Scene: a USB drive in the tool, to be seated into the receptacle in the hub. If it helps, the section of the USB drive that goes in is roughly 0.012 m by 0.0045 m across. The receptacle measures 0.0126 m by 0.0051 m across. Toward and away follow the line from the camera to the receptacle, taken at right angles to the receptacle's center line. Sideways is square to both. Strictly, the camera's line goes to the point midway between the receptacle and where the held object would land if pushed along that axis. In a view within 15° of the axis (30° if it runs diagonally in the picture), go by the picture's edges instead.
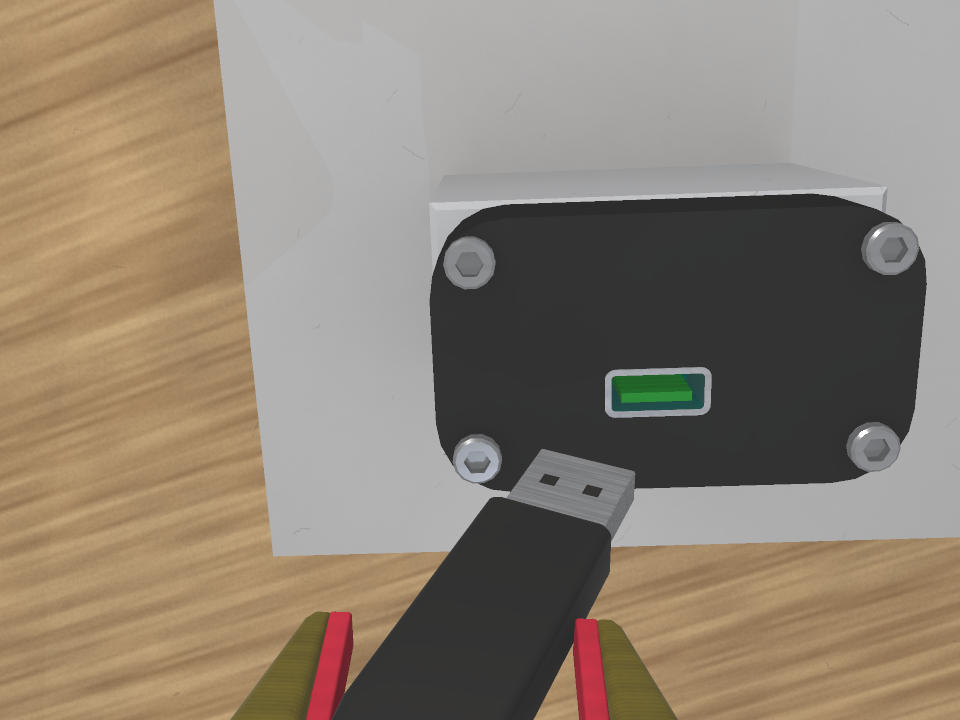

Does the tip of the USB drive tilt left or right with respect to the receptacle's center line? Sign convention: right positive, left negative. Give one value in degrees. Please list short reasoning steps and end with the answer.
Tip at (587, 473)
30 mm back along its center line: (479, 645)
If it were straight, that would be at (620, 603)
The difference has a component of 152.8 px left
At about 10.58 px/mm, that's 152.8 / 10.58 = 14.4 mm
Its tail end leans asin(14.4 / 30) = 29° that way, so its tip points right
Answer: 29
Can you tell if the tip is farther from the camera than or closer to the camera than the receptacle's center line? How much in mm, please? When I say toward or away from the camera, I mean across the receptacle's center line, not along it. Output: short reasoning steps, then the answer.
Tip at (587, 473), receptacle at (657, 392)
Gap along the axis ≈ 15.3 mm
Pushed straight in, it lands at (576, 429)
Its miss has a component of 6.2 px farther from the camera
Scale that way ≈ 6.92 px/mm
Offset = 6.2 / 6.92 = 0.9 mm
Answer: farther, 0.9 mm
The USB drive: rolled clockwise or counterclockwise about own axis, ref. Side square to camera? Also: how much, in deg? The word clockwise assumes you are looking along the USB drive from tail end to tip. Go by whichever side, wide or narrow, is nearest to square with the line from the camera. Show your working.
Across its tip, its midline runs from (541, 462) to (635, 485)
Square to the camera, that would run from (545, 447) to (630, 500)
So it's rolled about 24° counterclockwise
Answer: counterclockwise, 24 degrees
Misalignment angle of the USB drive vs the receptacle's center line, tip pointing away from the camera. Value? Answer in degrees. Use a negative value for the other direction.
-3
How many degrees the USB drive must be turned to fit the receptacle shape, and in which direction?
3° counterclockwise
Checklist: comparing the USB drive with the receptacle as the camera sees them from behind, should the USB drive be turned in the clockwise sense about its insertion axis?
No
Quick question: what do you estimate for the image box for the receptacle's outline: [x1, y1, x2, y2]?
[611, 373, 705, 411]
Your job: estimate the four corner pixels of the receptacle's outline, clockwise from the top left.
(611, 376), (705, 373), (703, 408), (611, 411)
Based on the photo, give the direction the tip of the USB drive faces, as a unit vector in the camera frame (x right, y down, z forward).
[0.44, -0.46, 0.77]
